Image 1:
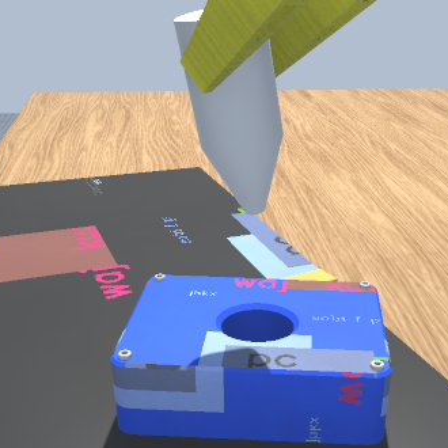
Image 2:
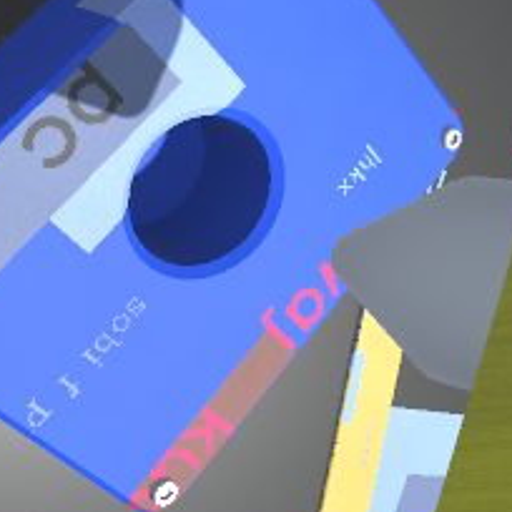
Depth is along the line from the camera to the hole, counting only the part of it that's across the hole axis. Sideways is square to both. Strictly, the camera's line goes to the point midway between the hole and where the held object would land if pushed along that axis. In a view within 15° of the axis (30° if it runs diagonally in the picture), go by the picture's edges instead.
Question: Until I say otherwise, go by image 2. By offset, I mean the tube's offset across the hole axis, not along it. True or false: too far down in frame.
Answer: False

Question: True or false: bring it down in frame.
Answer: True

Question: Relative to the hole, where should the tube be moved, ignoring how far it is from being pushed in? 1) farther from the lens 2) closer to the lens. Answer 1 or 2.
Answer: 1

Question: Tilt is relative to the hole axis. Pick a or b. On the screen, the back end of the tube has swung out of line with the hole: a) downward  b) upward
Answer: b

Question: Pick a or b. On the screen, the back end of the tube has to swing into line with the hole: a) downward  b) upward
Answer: a
